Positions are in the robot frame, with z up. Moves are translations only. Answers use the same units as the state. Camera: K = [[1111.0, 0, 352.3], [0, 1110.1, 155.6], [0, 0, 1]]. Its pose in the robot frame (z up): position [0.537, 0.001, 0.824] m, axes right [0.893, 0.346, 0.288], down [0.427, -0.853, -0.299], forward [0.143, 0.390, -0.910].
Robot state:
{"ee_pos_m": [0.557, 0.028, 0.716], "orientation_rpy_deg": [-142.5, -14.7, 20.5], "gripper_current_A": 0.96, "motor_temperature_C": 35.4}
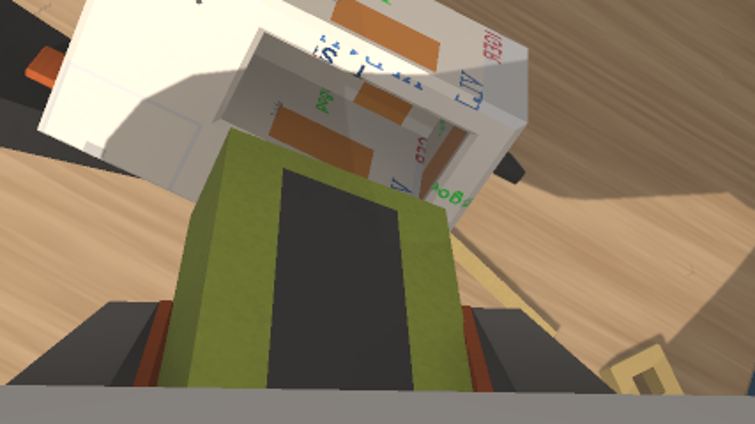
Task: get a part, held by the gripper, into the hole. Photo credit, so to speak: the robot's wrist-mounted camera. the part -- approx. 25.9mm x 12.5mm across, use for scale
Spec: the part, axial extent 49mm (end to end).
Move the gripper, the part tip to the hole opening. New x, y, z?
[0.556, 0.039, 0.713]
